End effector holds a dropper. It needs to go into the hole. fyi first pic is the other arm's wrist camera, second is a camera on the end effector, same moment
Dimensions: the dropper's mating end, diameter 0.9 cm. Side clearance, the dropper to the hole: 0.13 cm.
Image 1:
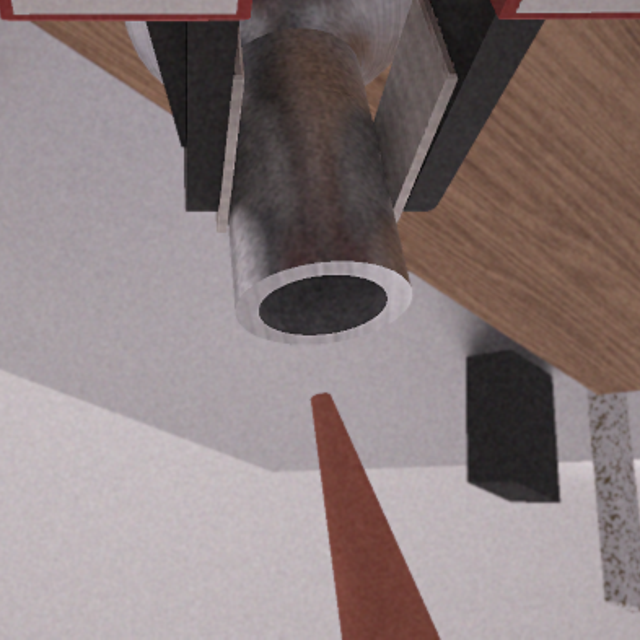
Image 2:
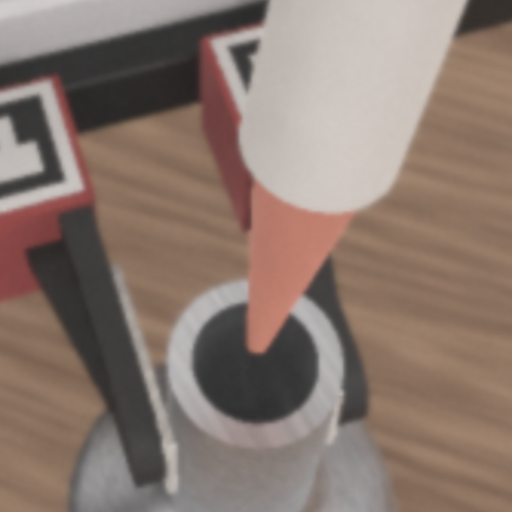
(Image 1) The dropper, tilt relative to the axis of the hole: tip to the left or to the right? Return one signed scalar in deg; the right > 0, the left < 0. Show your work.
Tip at (320, 397)
10 mm back along its center line: (353, 513)
If it were straight, that would be at (337, 516)
The difference has a component of 16.5 px to the right
At about 12.9 px/mm, that's 16.5 / 12.9 = 1.3 mm
Its tail end leans asin(1.3 / 10) = 7° that way, so its tip points to the left
Answer: -7
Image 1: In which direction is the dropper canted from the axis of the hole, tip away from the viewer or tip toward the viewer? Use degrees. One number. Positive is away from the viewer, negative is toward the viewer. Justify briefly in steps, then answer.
If it were straight, the dropper would be seen about 69° from end-on
It's seen about 68° from end-on
Its tail end leans 69 - 68 = 1° toward the viewer, so its tip points away from the viewer
Answer: 1
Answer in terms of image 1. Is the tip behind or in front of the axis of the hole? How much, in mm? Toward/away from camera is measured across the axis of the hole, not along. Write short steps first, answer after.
Image 1: tip at (320, 397), hole at (322, 307)
Image 2: tip at (256, 343), hole at (255, 361)
Let g be the gap along the axis, d the offset away from image 1's camera, and s the offset to the right in image 1
s ≈ -1.3 mm
In image 1 it looks 7.7 mm out along the axis: 0.89 g + 0.46 d = 7.7
In image 2 it looks 1.5 mm out along the axis: 0.38 g - 0.69 d + 0.61 s = 1.5
Solving: g = 8.1 mm, d = 1.1 mm
Answer: 1.1 mm behind
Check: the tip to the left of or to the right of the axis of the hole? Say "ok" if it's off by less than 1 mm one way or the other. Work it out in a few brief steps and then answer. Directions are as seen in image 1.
Tip at (320, 397), hole at (322, 307)
Gap along the axis ≈ 8.1 mm
Pushed straight in, it lands at (309, 315)
Its miss has a component of 14.0 px to the left
Scale that way ≈ 11.04 px/mm
Offset = 14.0 / 11.04 = 1.3 mm
Answer: Left
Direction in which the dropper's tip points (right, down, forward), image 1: [-0.13, -0.80, 0.59]
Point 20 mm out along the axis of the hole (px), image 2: (271, 262)
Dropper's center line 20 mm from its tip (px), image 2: (298, 212)
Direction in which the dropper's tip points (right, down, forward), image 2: [-0.11, 0.67, 0.74]
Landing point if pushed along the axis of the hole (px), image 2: (251, 379)
